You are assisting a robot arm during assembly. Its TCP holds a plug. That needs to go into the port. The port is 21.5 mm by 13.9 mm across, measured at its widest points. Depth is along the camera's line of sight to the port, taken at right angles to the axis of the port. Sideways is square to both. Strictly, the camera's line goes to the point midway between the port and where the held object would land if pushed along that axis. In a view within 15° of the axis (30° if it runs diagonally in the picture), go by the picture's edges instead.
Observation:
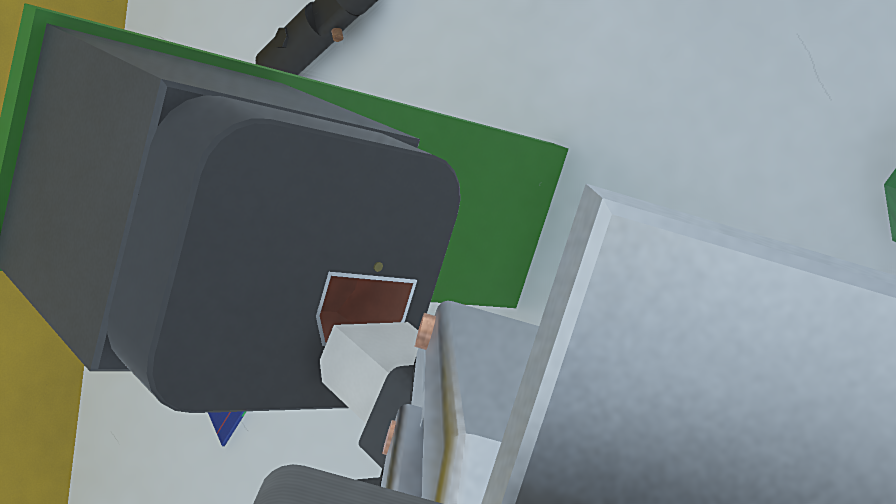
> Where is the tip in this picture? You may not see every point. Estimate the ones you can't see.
(359, 351)
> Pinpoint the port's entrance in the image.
(364, 311)
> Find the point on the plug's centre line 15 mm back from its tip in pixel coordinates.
(407, 392)
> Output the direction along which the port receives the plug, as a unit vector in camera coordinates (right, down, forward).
[-0.63, -0.33, 0.70]
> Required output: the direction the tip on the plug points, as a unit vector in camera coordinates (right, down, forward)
[-0.66, -0.48, 0.58]
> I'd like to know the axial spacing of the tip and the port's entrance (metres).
0.002 m
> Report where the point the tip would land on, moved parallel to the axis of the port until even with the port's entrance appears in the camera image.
(354, 347)
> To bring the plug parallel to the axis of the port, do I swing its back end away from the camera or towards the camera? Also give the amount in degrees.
Towards, 10°
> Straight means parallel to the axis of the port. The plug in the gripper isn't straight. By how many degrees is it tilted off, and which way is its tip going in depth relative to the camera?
10°, tip toward the camera
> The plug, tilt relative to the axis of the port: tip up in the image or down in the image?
Up
